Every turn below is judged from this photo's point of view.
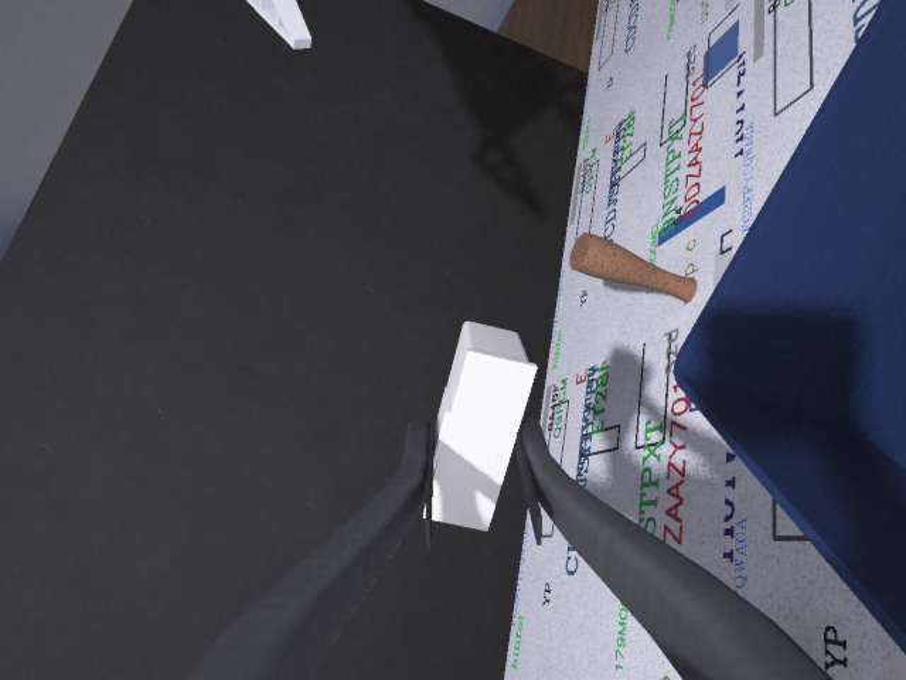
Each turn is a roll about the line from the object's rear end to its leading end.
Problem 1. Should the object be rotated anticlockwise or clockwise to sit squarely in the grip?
Anticlockwise
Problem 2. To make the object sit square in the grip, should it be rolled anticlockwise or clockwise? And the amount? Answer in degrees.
Anticlockwise, 15.1 degrees
